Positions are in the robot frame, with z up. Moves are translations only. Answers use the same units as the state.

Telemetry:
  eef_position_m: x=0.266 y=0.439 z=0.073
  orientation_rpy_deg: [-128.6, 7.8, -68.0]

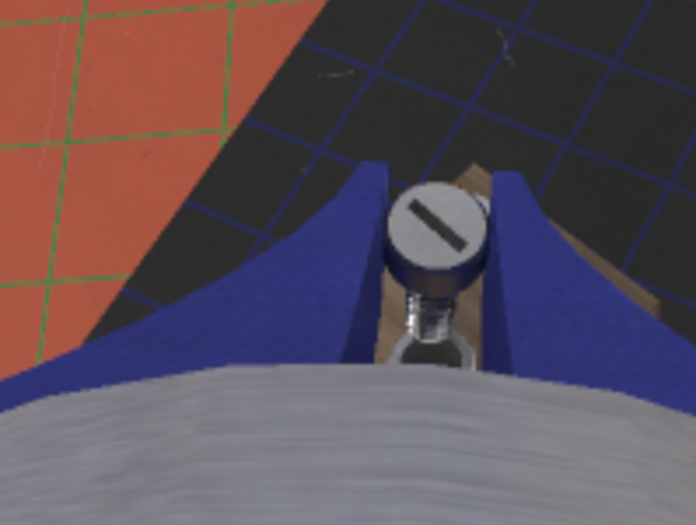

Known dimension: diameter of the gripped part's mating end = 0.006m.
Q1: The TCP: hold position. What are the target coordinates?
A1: x=0.266 y=0.439 z=0.073
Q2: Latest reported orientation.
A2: [-128.6, 7.8, -68.0]
